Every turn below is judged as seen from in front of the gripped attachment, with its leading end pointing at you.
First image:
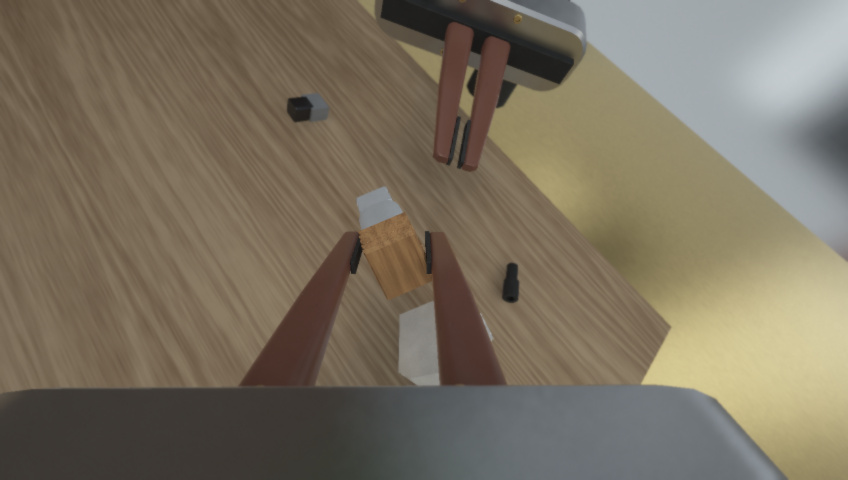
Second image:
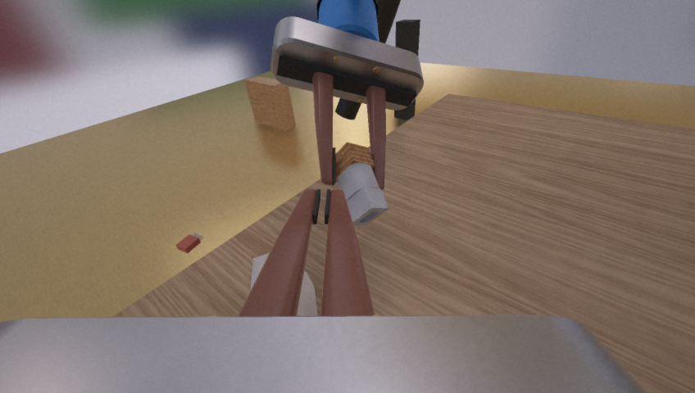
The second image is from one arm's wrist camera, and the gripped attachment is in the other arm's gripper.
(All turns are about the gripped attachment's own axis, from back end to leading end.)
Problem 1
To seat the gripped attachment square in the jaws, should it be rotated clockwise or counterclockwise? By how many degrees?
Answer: Counterclockwise, 19°
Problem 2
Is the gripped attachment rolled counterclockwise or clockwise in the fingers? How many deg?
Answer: Clockwise, 19°
